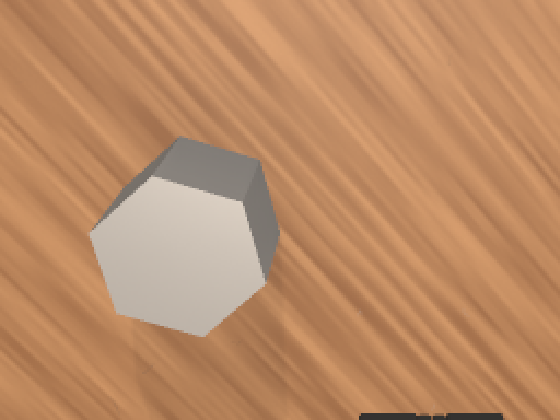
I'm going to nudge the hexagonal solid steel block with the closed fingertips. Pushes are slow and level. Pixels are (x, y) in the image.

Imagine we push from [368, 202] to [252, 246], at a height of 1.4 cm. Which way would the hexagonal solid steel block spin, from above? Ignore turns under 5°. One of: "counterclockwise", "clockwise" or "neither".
clockwise
